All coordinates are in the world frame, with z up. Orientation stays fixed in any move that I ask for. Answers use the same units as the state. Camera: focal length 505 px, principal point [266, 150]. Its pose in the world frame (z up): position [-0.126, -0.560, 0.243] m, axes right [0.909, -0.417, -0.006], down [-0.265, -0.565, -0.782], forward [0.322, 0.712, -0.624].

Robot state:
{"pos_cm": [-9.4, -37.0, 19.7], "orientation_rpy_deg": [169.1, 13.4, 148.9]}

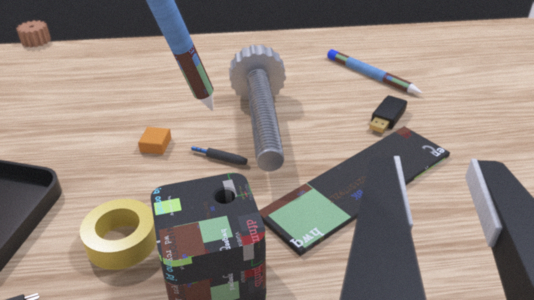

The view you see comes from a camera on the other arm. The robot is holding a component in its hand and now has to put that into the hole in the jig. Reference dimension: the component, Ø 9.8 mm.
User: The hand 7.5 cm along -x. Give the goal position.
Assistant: [-16.9, -37.0, 19.7]
